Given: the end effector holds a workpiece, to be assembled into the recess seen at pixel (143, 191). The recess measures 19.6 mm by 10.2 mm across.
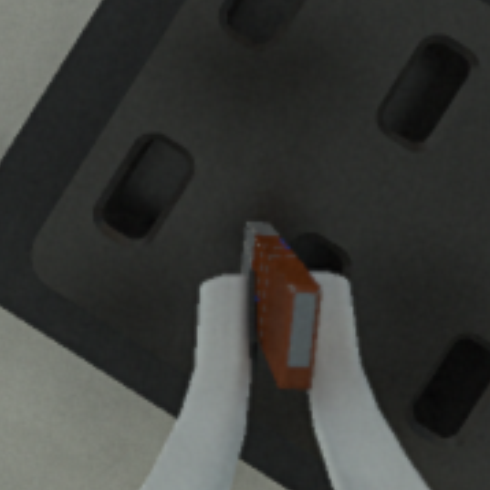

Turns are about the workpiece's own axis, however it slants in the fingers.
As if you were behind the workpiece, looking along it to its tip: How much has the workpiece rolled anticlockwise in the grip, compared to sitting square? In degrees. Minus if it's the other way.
-8
